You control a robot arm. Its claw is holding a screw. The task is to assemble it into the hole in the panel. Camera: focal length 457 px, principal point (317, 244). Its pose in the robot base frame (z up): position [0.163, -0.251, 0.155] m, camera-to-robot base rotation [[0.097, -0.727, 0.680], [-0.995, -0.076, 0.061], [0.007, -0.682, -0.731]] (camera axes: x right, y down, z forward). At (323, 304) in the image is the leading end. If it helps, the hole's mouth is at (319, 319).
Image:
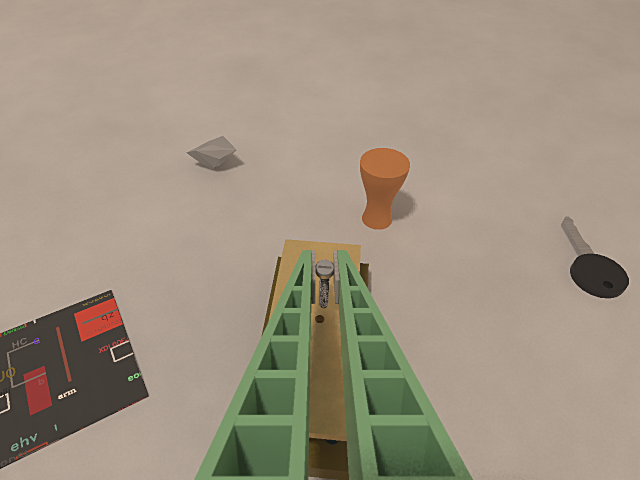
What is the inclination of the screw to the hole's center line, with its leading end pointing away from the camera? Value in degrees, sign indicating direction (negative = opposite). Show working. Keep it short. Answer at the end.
If it were straight, the screw would be seen about 36° from end-on
It's seen about 26° from end-on
Its top leans 36 - 26 = 10° closer to the camera, so its leading end points farther from the camera
Final answer: 10
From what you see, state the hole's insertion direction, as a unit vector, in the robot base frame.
[0.00, 0.00, -1.00]
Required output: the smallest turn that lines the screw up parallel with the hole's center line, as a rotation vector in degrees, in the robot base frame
[0, 9, 0]
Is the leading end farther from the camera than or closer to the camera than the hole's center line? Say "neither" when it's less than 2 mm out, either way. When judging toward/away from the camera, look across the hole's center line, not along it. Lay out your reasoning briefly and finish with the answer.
Leading end at (323, 304), hole at (319, 319)
Gap along the axis ≈ 3.2 mm
Pushed straight in, it lands at (323, 310)
Its miss has a component of 9.0 px farther from the camera
Scale that way ≈ 2.44 px/mm
Offset = 9.0 / 2.44 = 3.7 mm
Final answer: Farther
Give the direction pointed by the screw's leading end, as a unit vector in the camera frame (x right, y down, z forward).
[0.00, 0.56, 0.83]
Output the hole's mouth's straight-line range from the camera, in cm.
15.7 cm
